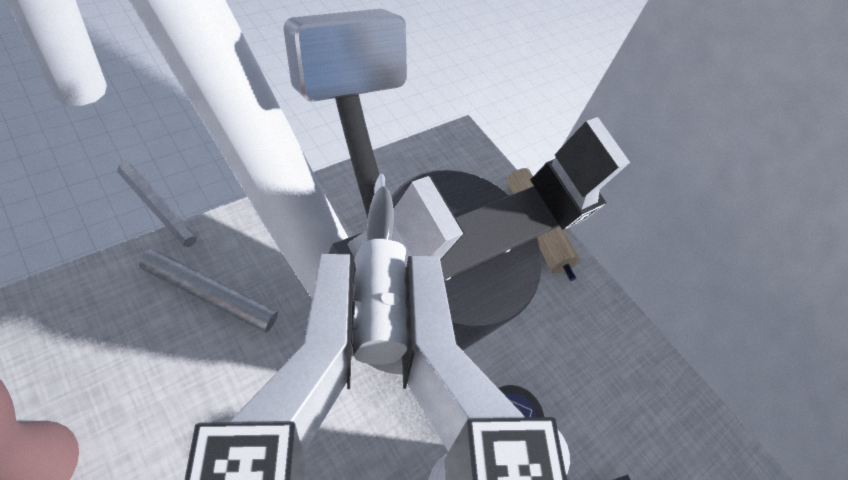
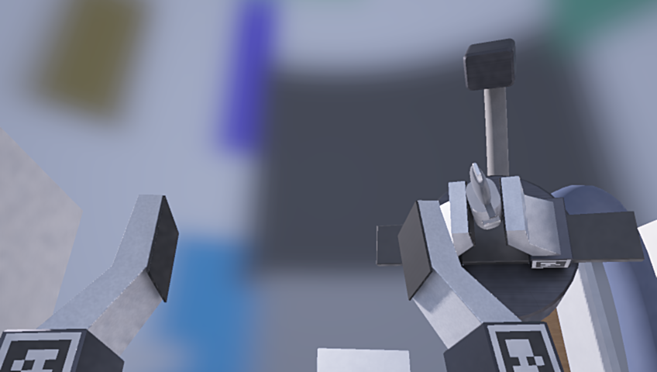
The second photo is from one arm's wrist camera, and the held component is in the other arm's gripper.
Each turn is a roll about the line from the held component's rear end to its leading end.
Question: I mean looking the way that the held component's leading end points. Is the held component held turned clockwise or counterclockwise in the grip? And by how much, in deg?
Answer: Clockwise, 15 deg
